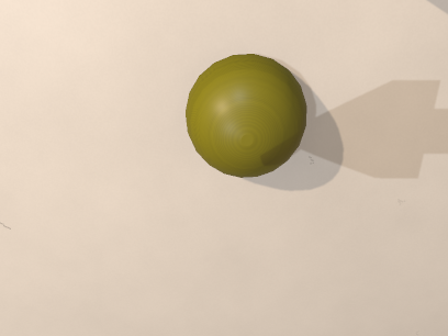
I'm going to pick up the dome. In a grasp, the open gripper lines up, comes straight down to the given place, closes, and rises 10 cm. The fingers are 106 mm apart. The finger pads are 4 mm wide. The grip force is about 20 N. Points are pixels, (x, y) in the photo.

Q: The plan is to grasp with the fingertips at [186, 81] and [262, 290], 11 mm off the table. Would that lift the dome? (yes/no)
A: no
